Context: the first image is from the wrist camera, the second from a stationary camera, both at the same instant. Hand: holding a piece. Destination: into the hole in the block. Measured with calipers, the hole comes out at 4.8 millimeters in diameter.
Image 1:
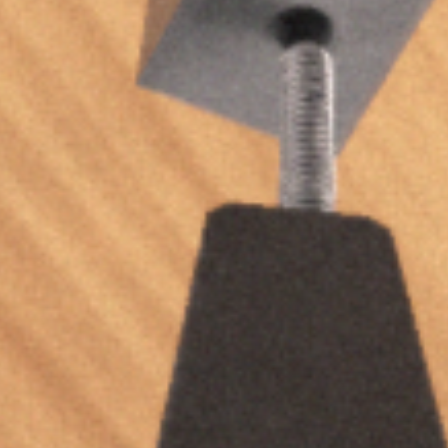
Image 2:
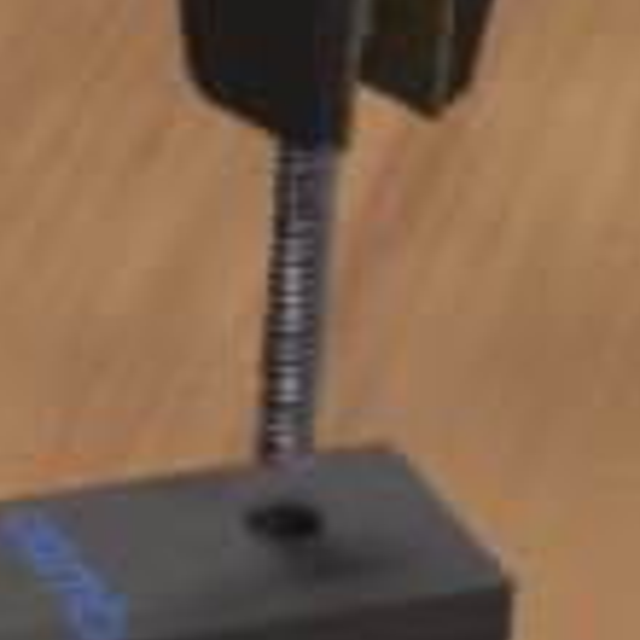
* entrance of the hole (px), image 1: (303, 35)
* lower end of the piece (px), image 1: (305, 62)
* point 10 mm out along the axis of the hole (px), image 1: (303, 112)
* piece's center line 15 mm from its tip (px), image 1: (306, 188)
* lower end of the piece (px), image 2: (283, 457)
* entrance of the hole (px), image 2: (283, 514)
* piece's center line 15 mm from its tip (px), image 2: (301, 233)
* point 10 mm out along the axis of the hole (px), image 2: (295, 368)
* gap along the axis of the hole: 4.0 mm
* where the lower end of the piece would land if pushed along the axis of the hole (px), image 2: (278, 515)
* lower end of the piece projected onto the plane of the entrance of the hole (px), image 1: (305, 32)
